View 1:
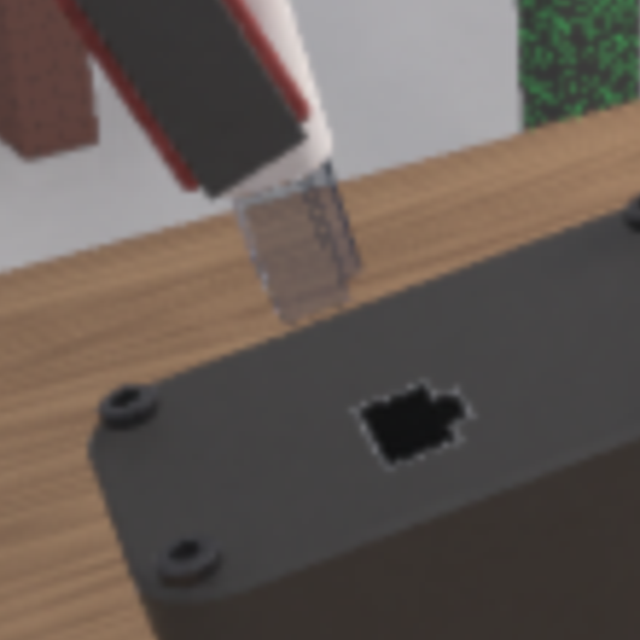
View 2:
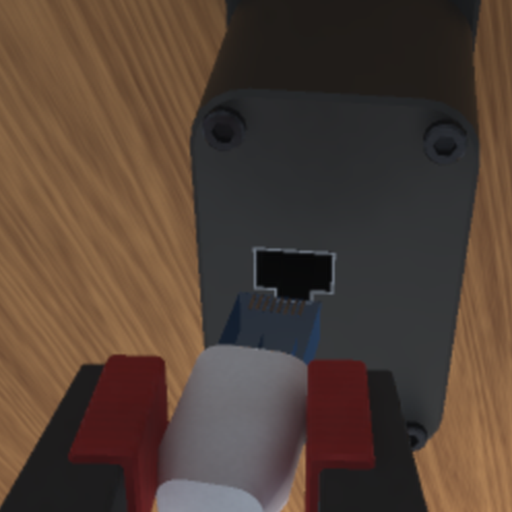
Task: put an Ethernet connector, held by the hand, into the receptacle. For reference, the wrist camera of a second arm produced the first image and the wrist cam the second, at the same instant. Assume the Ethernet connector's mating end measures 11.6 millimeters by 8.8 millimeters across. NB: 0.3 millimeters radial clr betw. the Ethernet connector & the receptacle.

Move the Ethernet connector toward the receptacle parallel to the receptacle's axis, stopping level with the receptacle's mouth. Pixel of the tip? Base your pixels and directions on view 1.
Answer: (356, 445)

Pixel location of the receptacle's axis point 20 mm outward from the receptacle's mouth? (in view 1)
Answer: (349, 247)

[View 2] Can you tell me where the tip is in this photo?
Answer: (280, 314)

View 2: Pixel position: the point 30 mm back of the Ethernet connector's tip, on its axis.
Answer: (228, 461)

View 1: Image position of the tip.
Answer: (302, 282)

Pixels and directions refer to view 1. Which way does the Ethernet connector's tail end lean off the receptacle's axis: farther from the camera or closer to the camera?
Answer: closer

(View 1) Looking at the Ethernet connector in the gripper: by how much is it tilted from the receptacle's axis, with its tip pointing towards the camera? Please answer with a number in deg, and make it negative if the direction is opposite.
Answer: -6

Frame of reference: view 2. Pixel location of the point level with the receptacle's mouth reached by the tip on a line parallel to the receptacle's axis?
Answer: (293, 242)

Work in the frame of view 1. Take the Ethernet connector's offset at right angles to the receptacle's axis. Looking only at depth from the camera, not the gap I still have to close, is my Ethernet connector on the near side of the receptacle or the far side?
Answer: It's on the near side.

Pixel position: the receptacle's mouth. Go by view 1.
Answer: (406, 425)

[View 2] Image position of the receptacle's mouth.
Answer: (294, 270)

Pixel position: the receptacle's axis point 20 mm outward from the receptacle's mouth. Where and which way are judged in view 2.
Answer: (280, 350)
